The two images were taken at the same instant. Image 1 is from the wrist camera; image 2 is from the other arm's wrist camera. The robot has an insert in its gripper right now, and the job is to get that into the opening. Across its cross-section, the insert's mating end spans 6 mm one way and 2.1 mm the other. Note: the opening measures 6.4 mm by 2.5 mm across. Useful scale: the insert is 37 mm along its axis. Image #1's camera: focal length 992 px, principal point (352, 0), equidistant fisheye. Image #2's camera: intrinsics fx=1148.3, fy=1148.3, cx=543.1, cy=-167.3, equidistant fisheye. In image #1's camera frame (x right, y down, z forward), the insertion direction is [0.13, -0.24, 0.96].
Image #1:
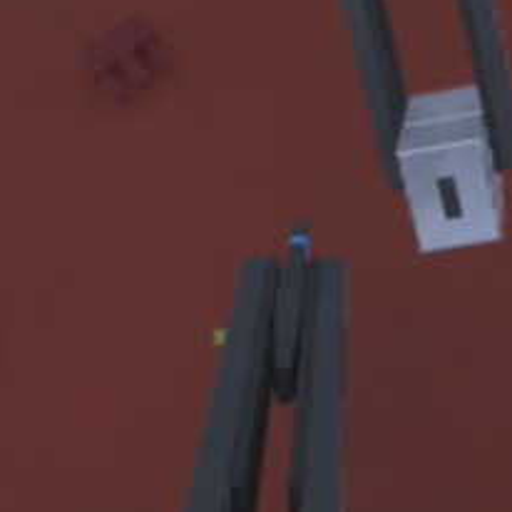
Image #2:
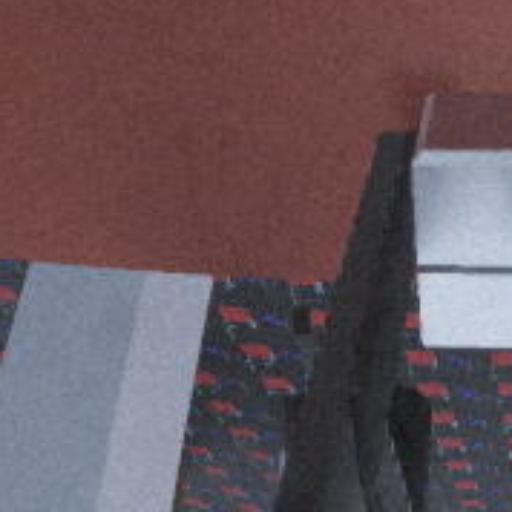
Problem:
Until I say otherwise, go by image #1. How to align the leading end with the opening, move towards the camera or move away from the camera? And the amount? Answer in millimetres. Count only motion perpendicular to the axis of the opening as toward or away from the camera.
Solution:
towards, 10 mm

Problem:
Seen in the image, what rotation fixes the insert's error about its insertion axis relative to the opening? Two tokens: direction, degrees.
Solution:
anticlockwise 14

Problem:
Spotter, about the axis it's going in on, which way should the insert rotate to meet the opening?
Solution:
Counterclockwise

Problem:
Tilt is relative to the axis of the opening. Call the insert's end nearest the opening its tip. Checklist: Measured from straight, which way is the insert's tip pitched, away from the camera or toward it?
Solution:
The tip is pitched 4° away from the camera.

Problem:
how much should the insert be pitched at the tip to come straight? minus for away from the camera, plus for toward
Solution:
+4°

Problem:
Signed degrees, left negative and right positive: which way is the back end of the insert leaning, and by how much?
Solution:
+7°
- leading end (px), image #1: (301, 239)
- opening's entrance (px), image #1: (449, 198)
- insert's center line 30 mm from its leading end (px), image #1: (287, 354)
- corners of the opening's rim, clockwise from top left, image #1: (436, 178), (454, 175), (463, 217), (445, 220)
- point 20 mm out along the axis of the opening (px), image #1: (442, 269)
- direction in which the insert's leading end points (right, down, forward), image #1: [0.00, -0.20, 0.98]
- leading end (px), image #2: (301, 320)
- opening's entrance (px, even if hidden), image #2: (481, 307)
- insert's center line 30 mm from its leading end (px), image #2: (356, 499)
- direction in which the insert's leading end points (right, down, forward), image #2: [-0.13, -0.97, -0.21]
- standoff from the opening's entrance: 4 mm
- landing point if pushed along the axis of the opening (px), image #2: (298, 296)
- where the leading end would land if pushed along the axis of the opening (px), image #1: (305, 227)
